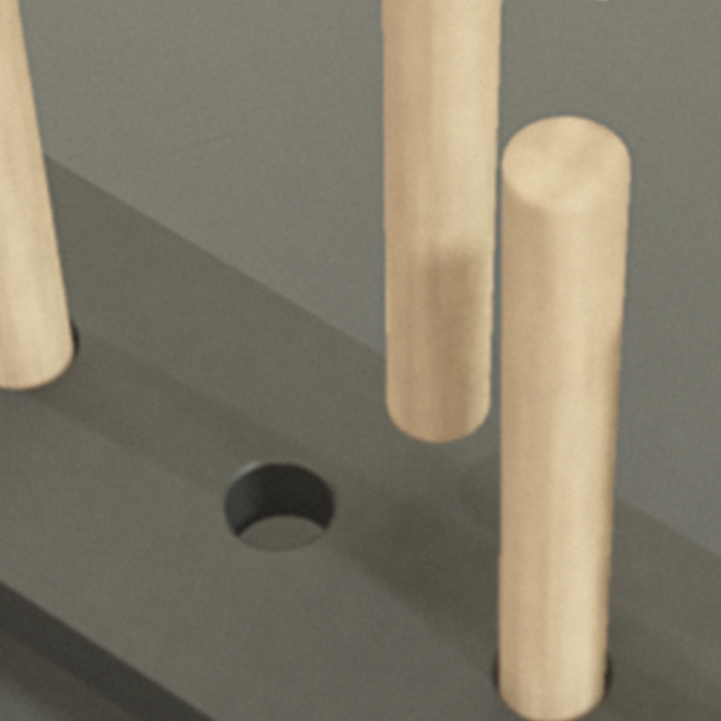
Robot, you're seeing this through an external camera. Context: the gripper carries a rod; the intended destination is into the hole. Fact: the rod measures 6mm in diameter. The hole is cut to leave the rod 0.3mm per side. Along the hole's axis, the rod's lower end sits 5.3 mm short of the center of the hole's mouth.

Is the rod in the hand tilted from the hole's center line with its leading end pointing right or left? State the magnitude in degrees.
left, 1°
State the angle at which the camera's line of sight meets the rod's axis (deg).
38°
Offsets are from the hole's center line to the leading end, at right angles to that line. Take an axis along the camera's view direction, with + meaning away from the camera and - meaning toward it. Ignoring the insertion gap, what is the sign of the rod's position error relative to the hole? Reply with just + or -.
+
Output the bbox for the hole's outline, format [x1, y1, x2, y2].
[223, 459, 333, 547]
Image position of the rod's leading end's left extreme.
[387, 403]
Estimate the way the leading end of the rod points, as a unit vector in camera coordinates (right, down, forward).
[-0.06, 0.57, 0.82]
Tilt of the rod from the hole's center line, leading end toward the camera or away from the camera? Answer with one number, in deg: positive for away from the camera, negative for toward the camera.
1
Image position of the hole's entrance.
[278, 503]
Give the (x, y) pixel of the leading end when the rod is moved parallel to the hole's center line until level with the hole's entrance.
[439, 456]
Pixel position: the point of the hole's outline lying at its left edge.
[223, 506]
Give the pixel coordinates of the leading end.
[438, 401]
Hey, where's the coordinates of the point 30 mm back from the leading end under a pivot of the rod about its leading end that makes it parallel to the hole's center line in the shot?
[431, 42]
